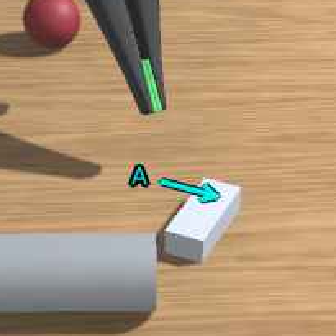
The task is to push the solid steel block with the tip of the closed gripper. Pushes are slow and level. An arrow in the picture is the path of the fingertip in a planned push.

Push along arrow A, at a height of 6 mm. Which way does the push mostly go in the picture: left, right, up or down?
right

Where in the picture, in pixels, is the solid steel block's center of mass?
(203, 219)

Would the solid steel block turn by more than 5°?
Yes
